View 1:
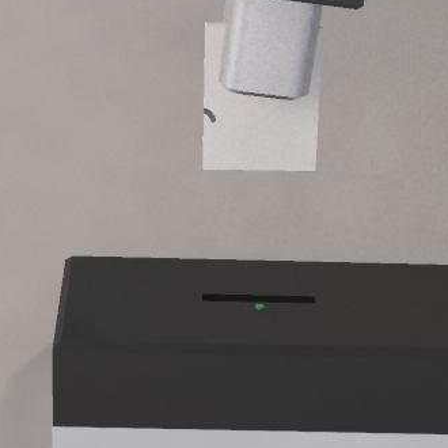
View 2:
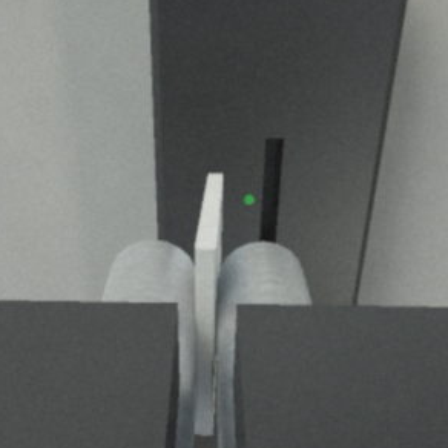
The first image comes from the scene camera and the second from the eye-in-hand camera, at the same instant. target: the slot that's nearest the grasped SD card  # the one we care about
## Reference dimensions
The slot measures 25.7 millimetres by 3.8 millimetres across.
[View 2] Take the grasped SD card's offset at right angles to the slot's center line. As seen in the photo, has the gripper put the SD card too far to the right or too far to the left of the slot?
It has put it too far to the left.
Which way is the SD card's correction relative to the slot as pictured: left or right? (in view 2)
Right
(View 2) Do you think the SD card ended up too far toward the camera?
Yes
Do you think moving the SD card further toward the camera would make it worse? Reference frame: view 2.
Yes
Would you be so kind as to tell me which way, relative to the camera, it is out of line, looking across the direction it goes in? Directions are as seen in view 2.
Toward the camera
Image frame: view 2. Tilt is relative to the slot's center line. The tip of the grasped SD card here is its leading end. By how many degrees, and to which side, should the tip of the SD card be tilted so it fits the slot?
2° to the left
